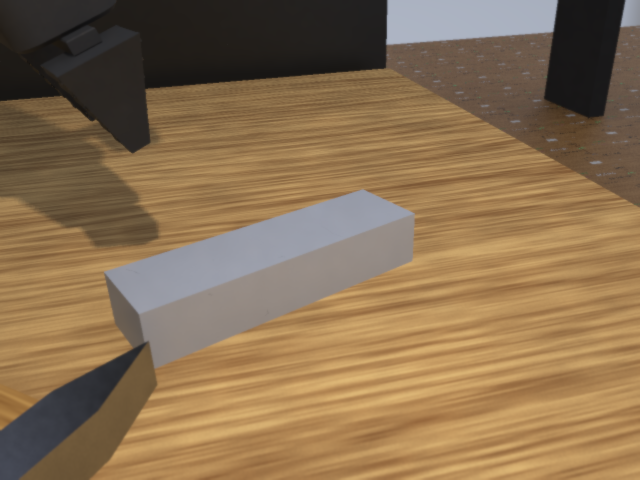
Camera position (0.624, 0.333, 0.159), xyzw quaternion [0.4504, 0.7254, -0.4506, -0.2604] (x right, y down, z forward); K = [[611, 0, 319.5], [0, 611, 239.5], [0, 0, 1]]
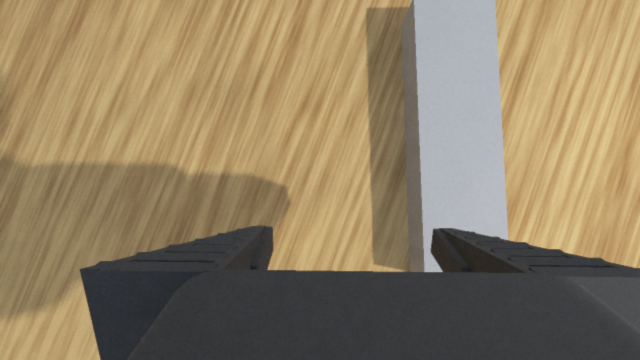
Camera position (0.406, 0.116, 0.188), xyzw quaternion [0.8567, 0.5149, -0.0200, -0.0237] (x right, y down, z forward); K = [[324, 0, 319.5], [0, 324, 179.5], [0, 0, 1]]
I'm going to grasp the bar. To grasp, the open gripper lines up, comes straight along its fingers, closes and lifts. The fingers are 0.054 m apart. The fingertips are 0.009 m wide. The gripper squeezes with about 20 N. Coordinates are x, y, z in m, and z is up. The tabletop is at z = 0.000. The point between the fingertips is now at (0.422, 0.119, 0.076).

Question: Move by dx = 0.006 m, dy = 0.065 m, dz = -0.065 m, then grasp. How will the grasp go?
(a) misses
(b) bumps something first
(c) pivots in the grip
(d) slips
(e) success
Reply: e
